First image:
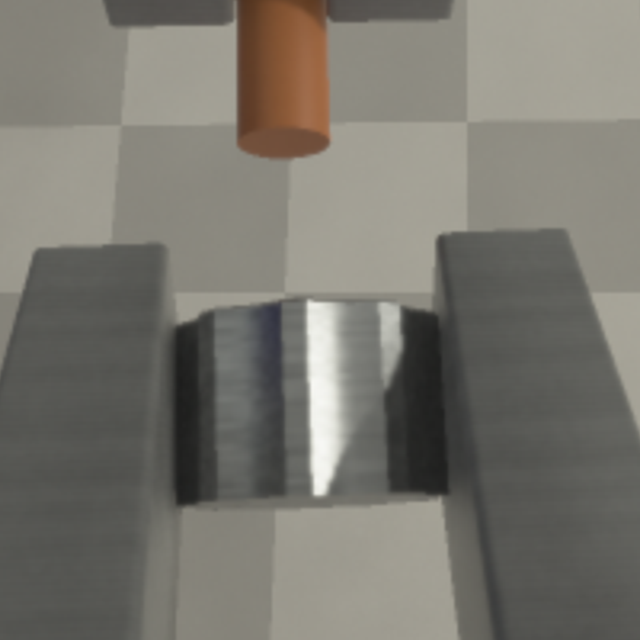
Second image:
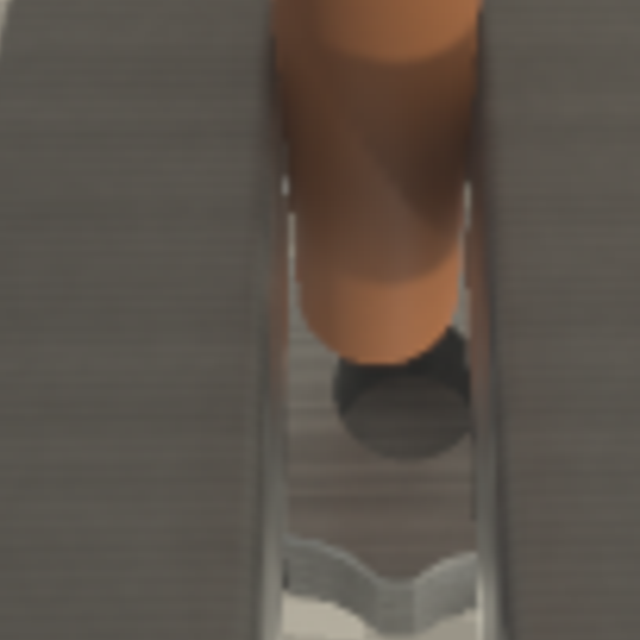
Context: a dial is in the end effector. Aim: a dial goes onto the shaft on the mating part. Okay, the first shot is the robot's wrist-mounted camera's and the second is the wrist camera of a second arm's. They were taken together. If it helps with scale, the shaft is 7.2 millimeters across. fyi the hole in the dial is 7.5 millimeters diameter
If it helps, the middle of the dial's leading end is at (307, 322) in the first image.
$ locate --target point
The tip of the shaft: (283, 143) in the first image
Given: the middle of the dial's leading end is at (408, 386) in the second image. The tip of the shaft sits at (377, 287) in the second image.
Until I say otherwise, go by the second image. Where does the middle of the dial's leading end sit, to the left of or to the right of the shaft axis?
Right
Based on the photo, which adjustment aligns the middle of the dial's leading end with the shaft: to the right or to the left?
Left
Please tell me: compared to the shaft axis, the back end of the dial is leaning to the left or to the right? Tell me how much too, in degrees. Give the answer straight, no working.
1 degree right
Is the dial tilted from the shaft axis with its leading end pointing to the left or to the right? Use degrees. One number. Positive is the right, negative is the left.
-1
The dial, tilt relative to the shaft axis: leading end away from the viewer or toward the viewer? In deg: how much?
2 degrees toward
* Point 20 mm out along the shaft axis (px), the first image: (288, 402)
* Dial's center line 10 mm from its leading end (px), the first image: (312, 459)
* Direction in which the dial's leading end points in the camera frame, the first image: [-0.04, -0.97, 0.25]
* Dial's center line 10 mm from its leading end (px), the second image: (409, 438)
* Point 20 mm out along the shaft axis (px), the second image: (378, 420)
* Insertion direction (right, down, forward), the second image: [0.02, -0.44, -0.90]
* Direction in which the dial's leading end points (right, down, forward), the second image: [0.01, -0.41, -0.91]
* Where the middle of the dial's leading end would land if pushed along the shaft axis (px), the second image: (411, 288)
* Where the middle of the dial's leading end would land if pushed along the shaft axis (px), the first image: (303, 142)
